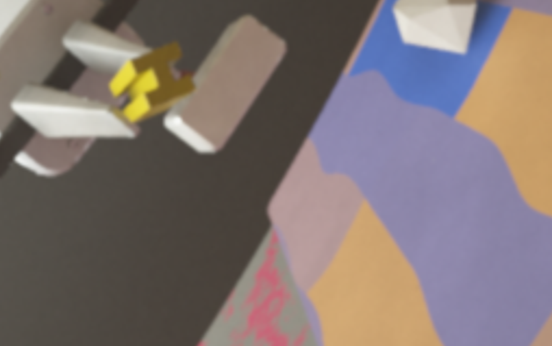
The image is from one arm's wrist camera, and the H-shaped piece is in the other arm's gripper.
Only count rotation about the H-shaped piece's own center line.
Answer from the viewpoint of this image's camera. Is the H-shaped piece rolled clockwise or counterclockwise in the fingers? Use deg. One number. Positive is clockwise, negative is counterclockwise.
31
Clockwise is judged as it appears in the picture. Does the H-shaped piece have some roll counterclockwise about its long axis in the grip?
No
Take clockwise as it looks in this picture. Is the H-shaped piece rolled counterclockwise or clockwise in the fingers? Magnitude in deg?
Clockwise, 31°
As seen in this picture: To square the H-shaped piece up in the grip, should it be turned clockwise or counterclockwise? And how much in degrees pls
Counterclockwise, 31°
